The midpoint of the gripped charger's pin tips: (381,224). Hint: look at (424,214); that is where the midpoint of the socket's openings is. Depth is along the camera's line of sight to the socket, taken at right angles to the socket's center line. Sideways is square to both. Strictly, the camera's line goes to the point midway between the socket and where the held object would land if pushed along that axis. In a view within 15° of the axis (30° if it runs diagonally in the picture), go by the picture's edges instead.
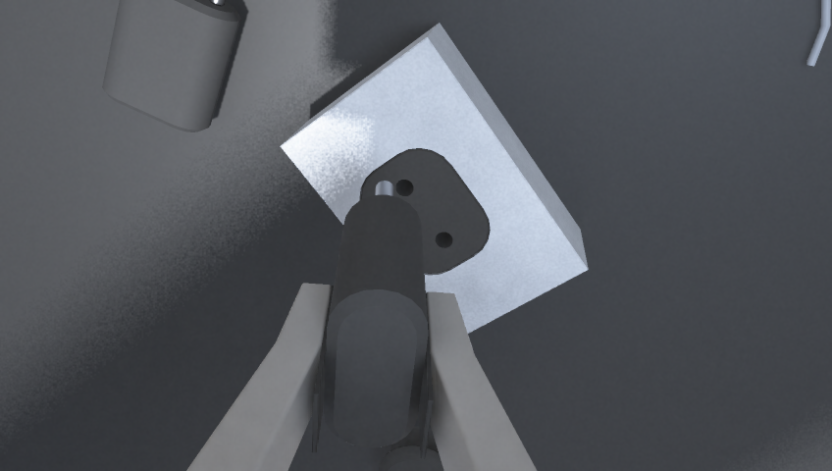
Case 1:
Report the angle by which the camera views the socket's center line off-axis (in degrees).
24°

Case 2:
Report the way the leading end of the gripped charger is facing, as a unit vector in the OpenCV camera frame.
[-0.02, -0.48, 0.88]

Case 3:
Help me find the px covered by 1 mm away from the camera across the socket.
3.2

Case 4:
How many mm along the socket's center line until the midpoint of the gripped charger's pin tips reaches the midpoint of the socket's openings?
27 mm

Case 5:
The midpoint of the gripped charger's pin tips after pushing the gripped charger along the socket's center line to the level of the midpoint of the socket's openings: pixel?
(400,184)

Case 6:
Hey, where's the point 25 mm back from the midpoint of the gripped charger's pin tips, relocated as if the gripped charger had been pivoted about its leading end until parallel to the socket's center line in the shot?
(359,272)

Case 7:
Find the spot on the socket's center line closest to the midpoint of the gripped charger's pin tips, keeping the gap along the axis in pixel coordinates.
(410,257)

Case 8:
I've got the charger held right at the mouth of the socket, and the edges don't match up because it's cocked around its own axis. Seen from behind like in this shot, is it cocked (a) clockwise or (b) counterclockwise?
a

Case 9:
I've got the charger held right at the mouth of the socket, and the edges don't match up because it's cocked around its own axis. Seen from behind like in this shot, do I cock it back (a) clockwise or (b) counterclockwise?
b

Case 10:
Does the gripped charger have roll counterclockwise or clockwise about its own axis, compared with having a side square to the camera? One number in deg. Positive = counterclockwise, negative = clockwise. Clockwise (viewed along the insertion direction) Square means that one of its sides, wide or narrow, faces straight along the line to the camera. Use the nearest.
-1

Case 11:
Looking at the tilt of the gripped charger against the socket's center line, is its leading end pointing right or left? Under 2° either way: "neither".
Left

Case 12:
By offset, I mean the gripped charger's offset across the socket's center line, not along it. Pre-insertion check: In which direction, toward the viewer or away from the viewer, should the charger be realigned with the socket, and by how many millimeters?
Away from the viewer, 6 mm

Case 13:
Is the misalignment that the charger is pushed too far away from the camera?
No

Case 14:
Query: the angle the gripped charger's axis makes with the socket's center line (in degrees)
10°
